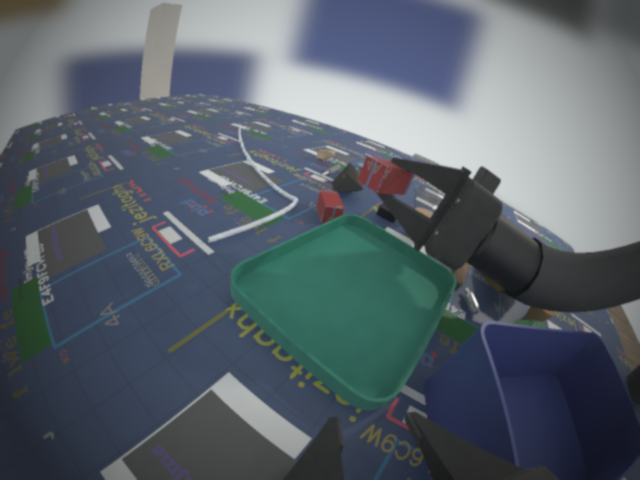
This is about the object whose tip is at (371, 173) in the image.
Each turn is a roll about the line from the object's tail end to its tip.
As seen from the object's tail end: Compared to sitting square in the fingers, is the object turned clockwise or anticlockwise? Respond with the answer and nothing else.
clockwise

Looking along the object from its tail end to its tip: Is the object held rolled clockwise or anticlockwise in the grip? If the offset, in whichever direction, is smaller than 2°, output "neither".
clockwise
